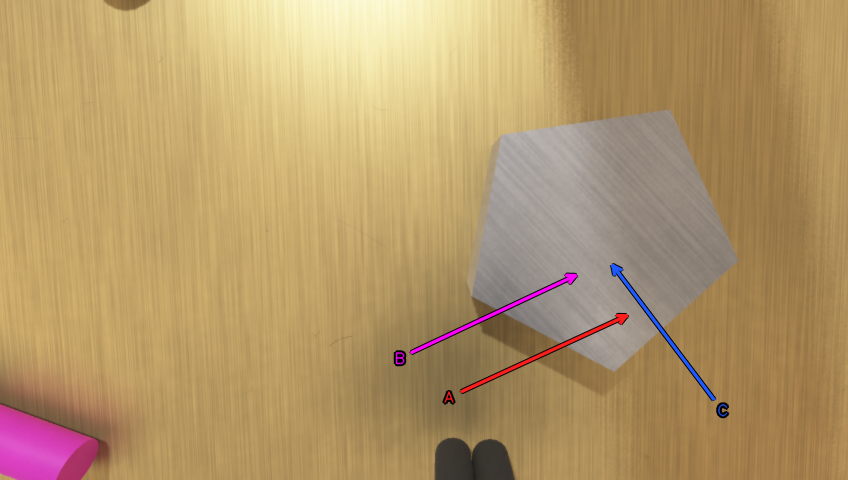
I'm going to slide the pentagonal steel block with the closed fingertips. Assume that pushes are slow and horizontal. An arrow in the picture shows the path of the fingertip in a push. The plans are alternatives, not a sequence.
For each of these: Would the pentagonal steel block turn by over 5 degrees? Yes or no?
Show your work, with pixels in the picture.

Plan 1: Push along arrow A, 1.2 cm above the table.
Center of mass: (584, 233)
Path: (461, 391) to (626, 315)
Looking along the push, its line passes 2.6 cm right of the center of mass.
Pushing on the right turns it counterclockwise.
Answer: Yes

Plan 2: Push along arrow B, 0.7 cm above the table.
Center of mass: (584, 233)
Path: (411, 352) to (575, 275)
Looking along the push, its line passes 1.1 cm right of the center of mass.
Pushing on the right turns it counterclockwise.
Answer: Yes
